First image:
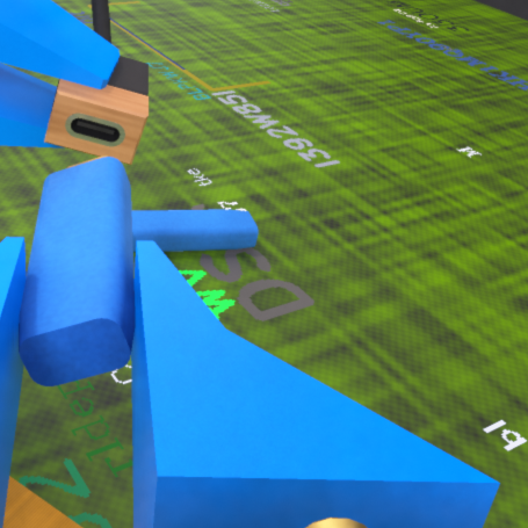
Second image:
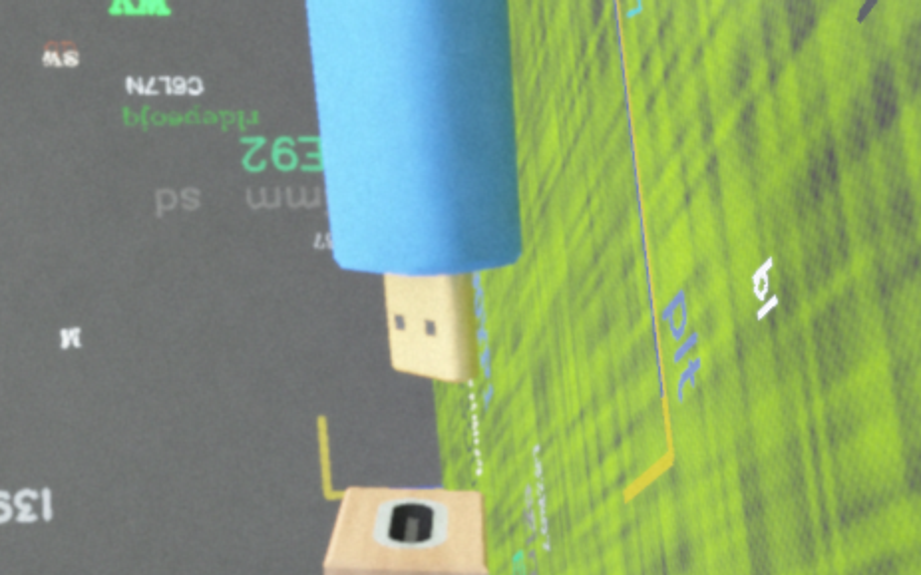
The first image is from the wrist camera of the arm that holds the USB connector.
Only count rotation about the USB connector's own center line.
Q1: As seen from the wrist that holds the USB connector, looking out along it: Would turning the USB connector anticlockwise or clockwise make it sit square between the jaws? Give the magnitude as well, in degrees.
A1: Clockwise, 21°
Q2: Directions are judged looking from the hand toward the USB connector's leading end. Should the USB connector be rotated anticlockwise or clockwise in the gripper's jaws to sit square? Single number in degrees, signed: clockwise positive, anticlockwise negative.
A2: 21
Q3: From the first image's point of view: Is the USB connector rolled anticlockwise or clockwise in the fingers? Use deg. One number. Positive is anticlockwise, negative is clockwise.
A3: 21
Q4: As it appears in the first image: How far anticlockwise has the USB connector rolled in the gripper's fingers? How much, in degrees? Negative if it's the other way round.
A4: 21
